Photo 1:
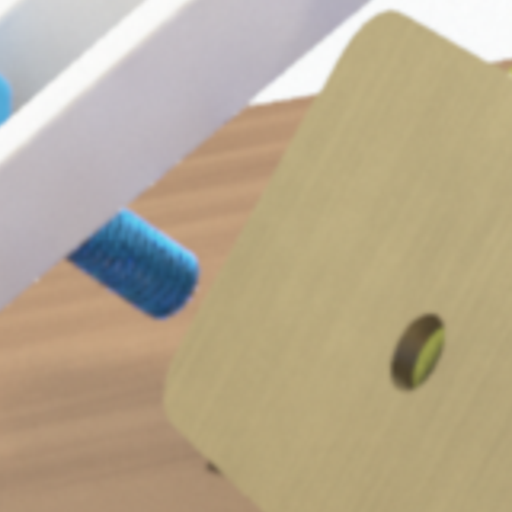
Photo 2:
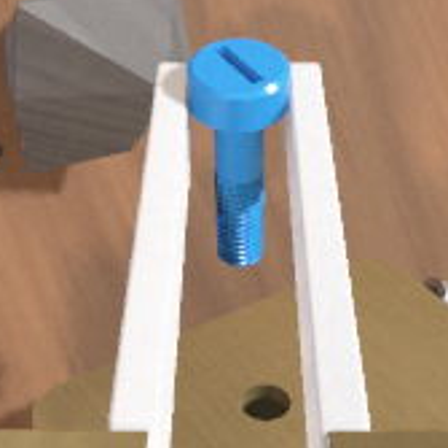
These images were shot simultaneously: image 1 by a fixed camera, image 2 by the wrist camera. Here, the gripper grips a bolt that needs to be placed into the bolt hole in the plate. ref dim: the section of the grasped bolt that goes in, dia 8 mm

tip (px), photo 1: (173, 288)
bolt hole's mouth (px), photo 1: (417, 352)
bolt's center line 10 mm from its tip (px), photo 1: (107, 242)
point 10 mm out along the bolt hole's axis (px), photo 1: (345, 317)
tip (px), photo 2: (240, 251)
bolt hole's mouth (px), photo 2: (265, 402)
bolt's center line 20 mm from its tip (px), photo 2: (239, 160)
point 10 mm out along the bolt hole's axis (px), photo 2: (266, 359)
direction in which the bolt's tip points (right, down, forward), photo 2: [0.01, 0.78, 0.62]
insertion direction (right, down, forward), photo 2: [0.00, 0.88, 0.47]
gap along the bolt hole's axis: 31.1 mm
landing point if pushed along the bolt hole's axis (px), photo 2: (240, 391)
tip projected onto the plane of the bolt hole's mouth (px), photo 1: (404, 399)

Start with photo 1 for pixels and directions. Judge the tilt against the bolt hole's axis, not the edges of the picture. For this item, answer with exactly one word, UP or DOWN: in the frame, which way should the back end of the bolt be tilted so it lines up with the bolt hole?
DOWN

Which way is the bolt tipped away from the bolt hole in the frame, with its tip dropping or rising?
dropping

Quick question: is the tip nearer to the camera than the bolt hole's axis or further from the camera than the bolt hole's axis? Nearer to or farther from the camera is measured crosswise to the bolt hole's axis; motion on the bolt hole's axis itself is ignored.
nearer

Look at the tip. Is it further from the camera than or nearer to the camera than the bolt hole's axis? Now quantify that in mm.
1.7 mm nearer

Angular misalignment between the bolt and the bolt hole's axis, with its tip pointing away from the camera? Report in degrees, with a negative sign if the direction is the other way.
7

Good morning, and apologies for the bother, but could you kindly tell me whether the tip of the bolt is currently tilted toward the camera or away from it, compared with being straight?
Away
